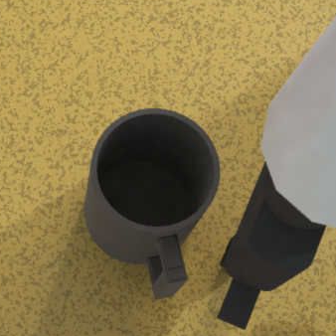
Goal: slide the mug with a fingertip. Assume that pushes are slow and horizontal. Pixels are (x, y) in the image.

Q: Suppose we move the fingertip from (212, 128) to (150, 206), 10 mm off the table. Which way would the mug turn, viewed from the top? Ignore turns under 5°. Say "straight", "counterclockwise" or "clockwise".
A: straight

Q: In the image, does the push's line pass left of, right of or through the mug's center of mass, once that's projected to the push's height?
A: Through it

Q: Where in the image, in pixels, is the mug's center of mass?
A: (147, 203)
